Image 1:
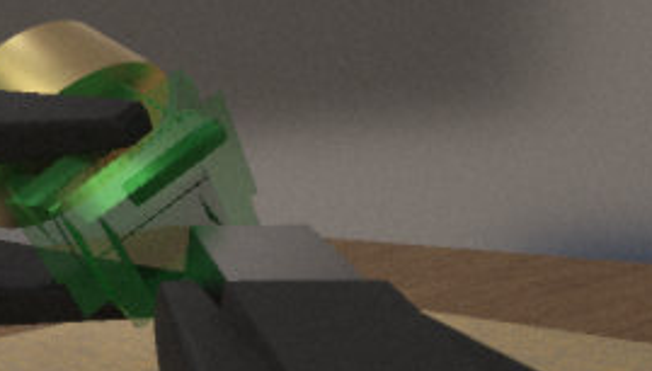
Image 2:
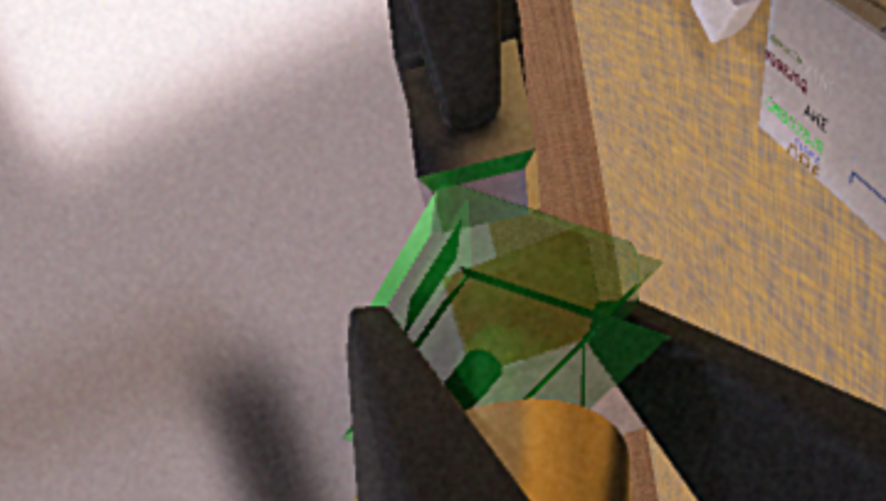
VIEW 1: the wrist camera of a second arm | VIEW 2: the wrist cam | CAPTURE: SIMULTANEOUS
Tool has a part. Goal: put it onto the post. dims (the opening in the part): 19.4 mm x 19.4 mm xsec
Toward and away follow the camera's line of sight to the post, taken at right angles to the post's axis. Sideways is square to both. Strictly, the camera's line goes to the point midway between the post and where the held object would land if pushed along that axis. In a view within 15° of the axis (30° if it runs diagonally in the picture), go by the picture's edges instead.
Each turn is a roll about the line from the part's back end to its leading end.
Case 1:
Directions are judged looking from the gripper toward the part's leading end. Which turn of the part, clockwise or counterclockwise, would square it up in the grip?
Counterclockwise

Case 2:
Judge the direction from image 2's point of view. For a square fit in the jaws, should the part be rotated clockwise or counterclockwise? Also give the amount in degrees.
Counterclockwise, 13°

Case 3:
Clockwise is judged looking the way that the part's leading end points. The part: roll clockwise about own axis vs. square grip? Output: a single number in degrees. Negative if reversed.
13
